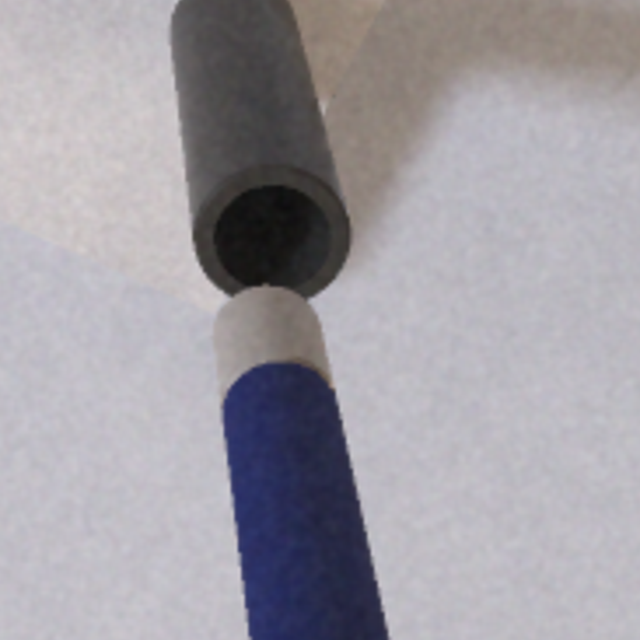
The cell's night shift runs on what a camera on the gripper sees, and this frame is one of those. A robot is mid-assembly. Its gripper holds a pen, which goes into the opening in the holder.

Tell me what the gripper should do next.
Move the pen 1.7 mm right and 1.6 mm away from the camera. Then slide it straight in.

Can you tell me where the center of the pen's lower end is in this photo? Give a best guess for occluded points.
x=265, y=328

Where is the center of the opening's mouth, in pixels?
x=272, y=238

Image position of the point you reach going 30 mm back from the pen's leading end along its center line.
x=308, y=576

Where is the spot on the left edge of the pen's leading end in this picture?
x=225, y=334

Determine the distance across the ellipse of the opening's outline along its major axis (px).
117 px

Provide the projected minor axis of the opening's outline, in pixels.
106 px

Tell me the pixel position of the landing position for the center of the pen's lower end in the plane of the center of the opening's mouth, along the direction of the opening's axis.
x=248, y=223

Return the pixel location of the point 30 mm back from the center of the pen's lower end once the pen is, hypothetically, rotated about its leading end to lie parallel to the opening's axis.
x=307, y=576

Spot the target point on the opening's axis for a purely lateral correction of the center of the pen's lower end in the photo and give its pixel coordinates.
x=292, y=344
